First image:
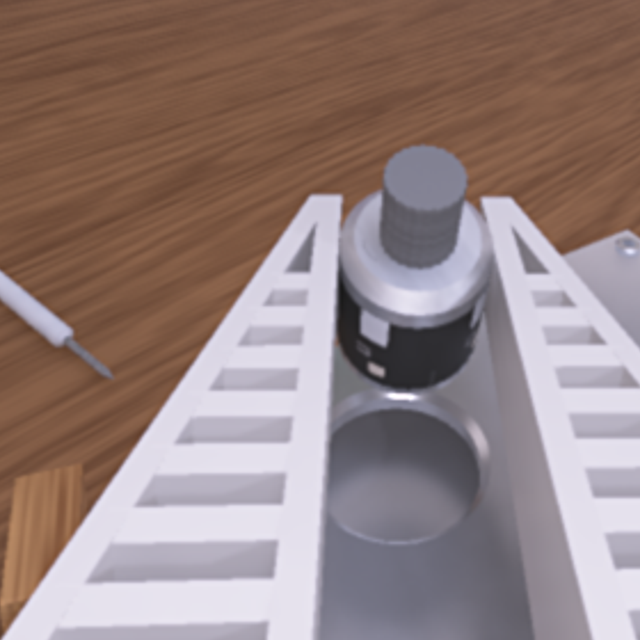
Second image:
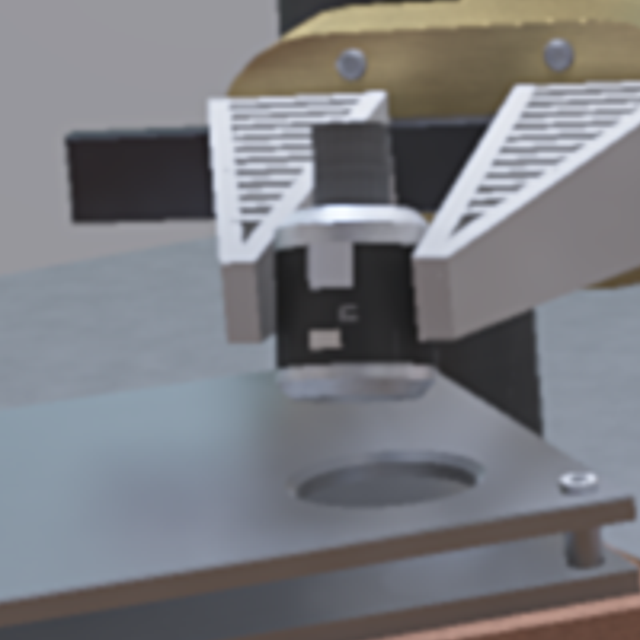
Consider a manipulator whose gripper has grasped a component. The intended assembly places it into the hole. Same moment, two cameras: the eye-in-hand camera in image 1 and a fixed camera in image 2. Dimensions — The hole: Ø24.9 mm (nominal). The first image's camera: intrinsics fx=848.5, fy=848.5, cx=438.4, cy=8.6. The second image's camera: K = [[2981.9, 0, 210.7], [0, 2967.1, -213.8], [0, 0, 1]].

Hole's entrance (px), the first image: (398, 456)
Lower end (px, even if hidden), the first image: (405, 334)
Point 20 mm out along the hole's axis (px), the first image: (404, 348)
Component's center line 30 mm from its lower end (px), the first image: (421, 209)
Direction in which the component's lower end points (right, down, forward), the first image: [-0.09, 0.78, 0.62]
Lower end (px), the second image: (356, 398)
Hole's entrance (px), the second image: (385, 478)
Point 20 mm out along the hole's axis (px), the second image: (373, 333)
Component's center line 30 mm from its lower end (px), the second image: (351, 172)
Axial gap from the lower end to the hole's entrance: 14 mm
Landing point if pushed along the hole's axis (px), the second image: (365, 499)
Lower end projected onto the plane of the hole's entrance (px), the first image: (401, 403)
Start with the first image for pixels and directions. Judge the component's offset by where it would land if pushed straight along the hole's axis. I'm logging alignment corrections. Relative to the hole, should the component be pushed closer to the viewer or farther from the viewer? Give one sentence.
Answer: It should be pushed closer to the viewer.
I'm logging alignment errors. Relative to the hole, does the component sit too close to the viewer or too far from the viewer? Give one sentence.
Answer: It sits too far from the viewer.
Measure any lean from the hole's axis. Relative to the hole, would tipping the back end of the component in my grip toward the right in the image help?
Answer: No
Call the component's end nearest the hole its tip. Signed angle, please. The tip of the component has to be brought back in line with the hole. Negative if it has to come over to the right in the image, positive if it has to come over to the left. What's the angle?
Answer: -2°
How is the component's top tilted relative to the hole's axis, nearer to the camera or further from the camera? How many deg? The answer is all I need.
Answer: Nearer, 18 deg
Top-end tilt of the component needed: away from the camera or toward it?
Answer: The top end needs tilting 18° away from the camera.
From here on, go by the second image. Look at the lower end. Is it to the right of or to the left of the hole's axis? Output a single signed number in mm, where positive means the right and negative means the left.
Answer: -3
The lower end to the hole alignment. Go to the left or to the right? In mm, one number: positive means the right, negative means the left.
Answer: 3
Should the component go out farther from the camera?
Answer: Yes
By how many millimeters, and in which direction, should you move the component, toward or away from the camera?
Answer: 9 mm away from the camera
